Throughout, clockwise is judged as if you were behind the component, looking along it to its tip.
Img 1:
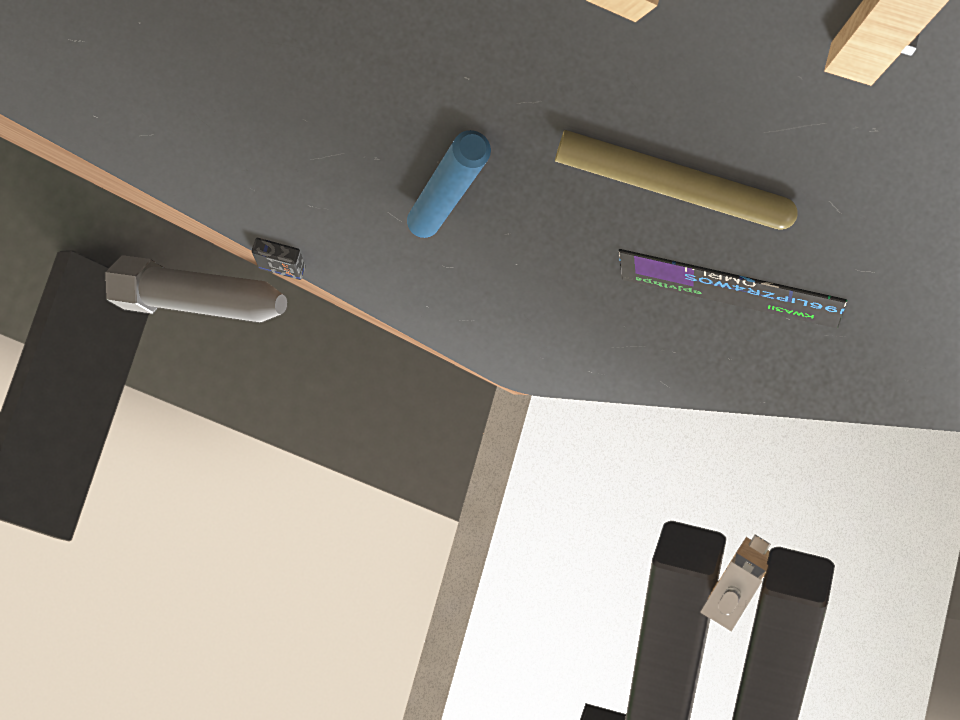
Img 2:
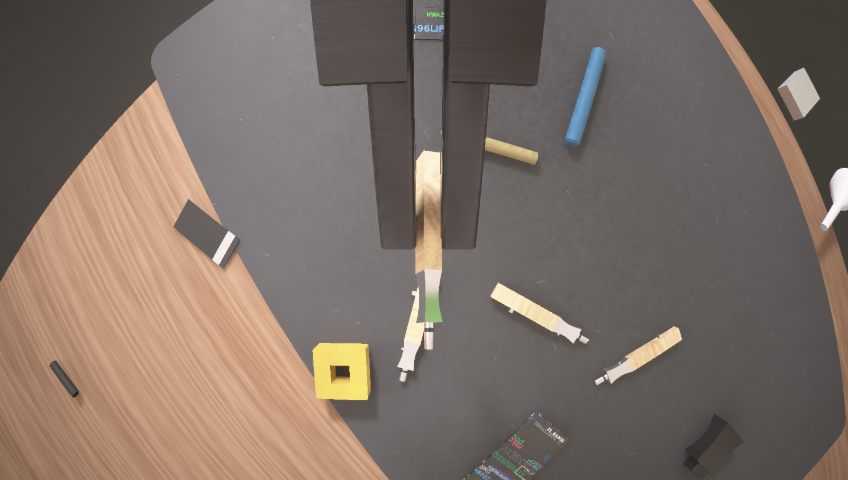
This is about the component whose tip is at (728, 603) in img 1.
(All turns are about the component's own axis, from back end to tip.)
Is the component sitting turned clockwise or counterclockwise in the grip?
Counterclockwise
